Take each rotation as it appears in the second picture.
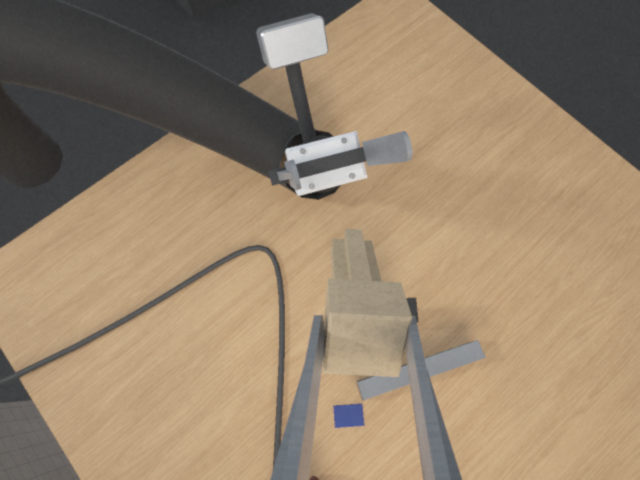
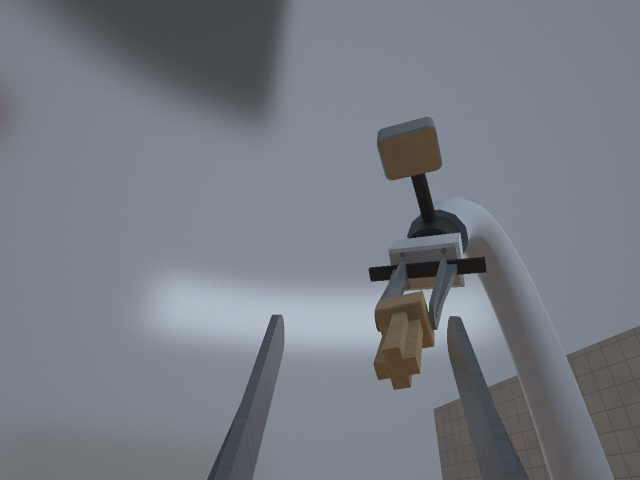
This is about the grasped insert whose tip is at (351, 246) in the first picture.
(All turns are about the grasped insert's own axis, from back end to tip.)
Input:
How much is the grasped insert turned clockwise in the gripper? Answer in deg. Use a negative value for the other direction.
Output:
-7

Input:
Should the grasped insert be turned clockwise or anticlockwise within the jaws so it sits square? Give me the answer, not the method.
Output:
clockwise
